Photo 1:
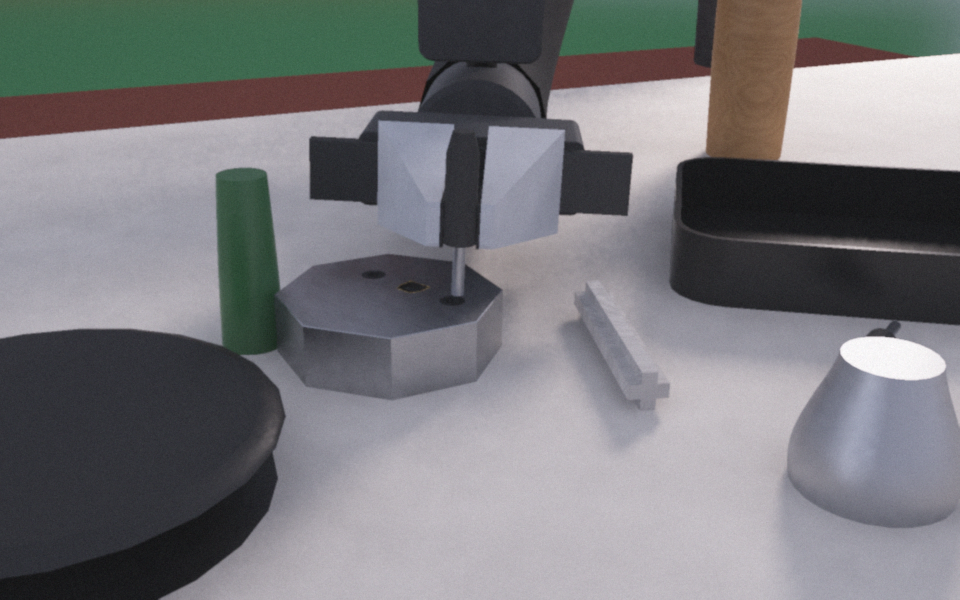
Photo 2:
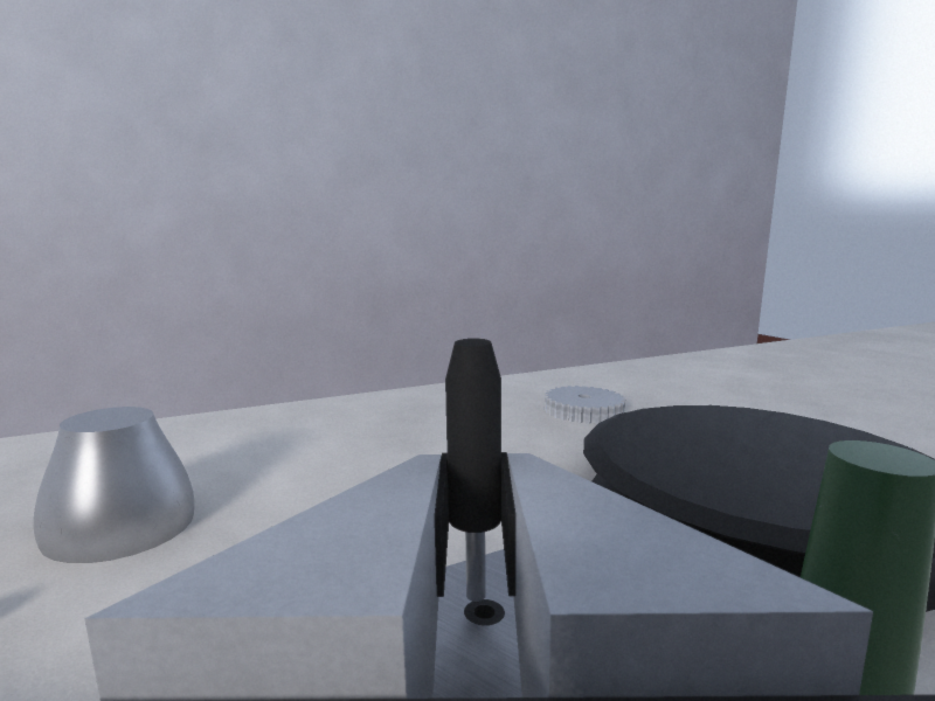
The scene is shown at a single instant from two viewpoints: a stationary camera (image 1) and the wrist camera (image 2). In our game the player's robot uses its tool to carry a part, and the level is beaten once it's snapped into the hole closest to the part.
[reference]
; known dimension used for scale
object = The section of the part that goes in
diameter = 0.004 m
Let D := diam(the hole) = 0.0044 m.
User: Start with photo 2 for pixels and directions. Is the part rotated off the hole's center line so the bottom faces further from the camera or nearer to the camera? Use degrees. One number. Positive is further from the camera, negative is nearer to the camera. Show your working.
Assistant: Bottom at x=476, y=597
50 mm back along its center line: x=473, y=363
If it were straight, that would be at x=480, y=361
The difference has a component of 1.9 px nearer to the camera
At about 1.2 px/mm, that's 1.9 / 1.2 = 1.6 mm
Its top leans asin(1.6 / 50) = 2° that way, so its bottom points further from the camera
=> 2
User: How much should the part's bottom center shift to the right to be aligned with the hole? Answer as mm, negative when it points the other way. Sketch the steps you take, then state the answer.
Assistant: Bottom at x=476, y=597, hole at x=484, y=612
Gap along the axis ≈ 2.4 mm
Pushed straight in, it lands at x=475, y=608
Its miss has a component of 8.5 px to the left
Scale that way ≈ 4.86 px/mm
Offset = 8.5 / 4.86 = 1.7 mm
=> 1.7
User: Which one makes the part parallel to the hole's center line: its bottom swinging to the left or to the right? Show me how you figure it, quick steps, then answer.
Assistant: Bottom at x=476, y=597
50 mm back along its center line: x=473, y=363
If it were straight, that would be at x=480, y=361
The difference has a component of 7.7 px to the left
At about 5.34 px/mm, that's 7.7 / 5.34 = 1.4 mm
Its top leans asin(1.4 / 50) = 2° that way, so its bottom points to the right
=> Left
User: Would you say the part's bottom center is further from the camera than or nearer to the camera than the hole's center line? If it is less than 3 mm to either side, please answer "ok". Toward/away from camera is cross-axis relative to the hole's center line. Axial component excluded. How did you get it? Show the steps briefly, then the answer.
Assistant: Photo 2: bottom at x=476, y=597, hole at x=484, y=612
Photo 1: bottom at x=457, y=295, hole at x=452, y=300
Let g be the gap along the axis, d the offset away from photo 2's camera, and s the offset to the right in photo 2
s ≈ -1.8 mm
In photo 2 it looks 2.6 mm out along the axis: 0.81 g + 0.59 d = 2.6
In photo 1 it looks 1.7 mm out along the axis: 0.93 g - 0.38 d + 0.03 s = 1.7
Solving: g = 2.4 mm, d = 1.2 mm
=> ok
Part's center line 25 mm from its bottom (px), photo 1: x=460, y=221
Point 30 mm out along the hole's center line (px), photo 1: x=452, y=213
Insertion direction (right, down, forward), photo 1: [-0.01, 0.93, 0.38]
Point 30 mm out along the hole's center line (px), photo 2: x=487, y=475
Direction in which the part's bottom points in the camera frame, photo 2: [0.01, 0.97, 0.23]
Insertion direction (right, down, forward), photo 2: [-0.02, 0.98, 0.21]
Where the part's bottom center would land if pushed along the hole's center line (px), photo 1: x=457, y=302
